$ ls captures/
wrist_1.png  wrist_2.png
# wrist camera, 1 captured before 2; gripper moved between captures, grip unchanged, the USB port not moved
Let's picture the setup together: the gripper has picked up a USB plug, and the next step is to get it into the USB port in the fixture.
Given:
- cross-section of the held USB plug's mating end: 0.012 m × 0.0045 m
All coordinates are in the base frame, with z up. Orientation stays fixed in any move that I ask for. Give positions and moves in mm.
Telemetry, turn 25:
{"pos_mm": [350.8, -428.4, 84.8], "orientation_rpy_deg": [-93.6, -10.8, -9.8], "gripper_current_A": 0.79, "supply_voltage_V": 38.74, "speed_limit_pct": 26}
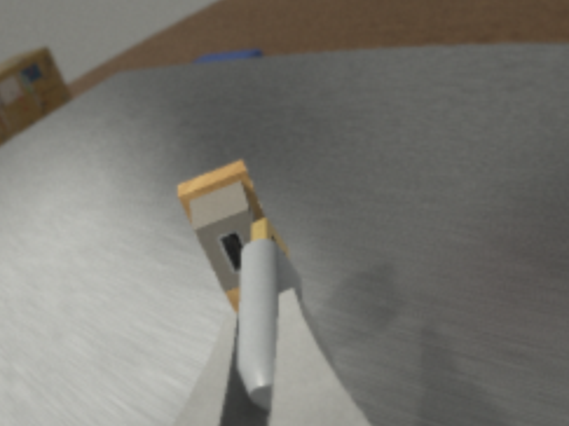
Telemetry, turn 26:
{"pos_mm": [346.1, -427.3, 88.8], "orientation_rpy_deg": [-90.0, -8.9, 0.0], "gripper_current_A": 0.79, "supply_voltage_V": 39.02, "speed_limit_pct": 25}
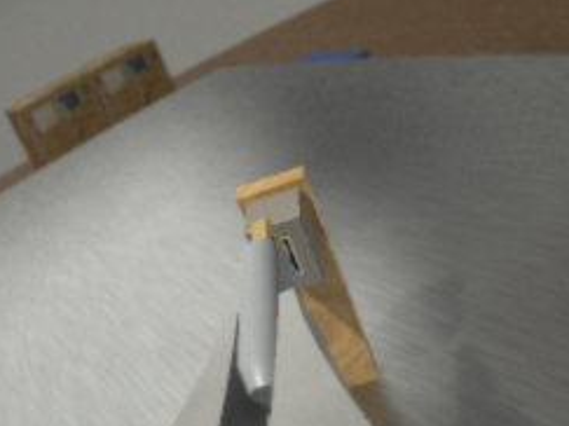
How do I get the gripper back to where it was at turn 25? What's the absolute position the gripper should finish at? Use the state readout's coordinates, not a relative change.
[350.8, -428.4, 84.8]
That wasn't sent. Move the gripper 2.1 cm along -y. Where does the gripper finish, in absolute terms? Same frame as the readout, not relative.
[346.1, -448.3, 88.8]
